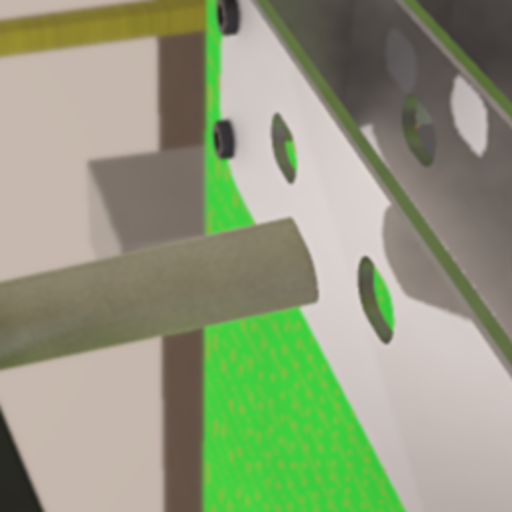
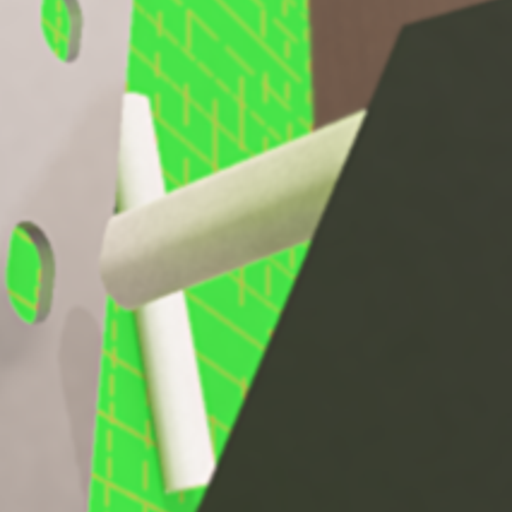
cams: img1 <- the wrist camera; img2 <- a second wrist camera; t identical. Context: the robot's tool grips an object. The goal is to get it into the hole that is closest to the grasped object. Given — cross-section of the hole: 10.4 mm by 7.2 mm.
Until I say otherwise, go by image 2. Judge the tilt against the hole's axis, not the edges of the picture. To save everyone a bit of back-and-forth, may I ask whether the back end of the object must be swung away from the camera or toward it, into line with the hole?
Away
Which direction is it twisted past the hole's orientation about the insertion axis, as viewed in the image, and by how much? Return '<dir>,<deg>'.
clockwise,7.7
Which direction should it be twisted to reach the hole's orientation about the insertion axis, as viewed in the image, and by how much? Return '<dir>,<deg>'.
counterclockwise,7.7
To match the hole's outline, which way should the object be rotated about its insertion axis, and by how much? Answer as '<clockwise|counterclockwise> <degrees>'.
counterclockwise 7.7
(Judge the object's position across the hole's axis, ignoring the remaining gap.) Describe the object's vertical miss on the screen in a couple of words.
Too far down
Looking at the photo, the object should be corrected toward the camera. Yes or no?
Yes
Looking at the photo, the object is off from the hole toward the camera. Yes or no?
No
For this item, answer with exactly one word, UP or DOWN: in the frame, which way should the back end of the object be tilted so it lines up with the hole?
DOWN
